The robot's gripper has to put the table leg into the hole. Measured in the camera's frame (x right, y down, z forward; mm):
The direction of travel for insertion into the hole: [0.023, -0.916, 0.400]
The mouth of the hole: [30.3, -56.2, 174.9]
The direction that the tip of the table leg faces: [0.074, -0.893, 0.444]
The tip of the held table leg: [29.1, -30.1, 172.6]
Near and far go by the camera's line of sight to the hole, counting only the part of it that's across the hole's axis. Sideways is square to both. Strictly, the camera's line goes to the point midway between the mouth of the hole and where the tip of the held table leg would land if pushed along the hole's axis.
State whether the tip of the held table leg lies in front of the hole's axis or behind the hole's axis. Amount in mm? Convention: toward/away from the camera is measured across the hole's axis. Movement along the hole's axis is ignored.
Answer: 8.0 mm behind
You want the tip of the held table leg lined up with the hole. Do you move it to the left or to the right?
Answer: right
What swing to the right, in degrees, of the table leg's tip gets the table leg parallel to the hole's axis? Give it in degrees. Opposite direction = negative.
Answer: -2
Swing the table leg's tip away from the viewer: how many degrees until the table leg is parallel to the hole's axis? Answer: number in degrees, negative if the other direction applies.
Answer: -3
